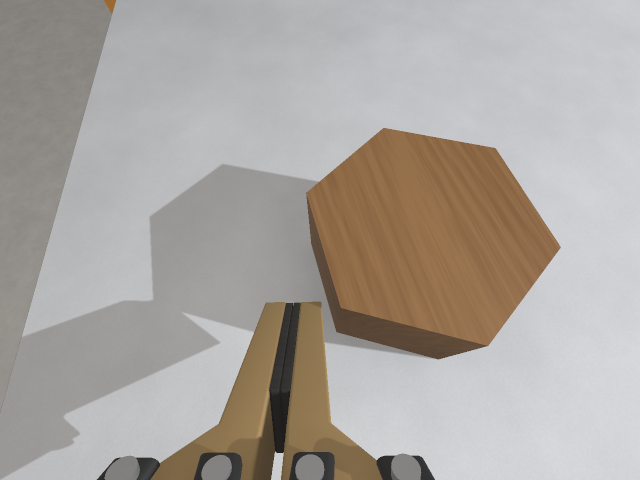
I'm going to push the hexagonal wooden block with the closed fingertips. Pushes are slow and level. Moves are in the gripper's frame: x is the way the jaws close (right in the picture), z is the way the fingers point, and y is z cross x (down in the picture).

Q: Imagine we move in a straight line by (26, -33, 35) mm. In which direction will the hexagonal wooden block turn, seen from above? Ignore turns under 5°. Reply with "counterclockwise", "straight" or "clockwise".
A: clockwise

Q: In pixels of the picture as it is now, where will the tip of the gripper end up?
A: (362, 203)

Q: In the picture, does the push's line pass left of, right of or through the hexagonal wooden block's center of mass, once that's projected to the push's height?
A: Left of it
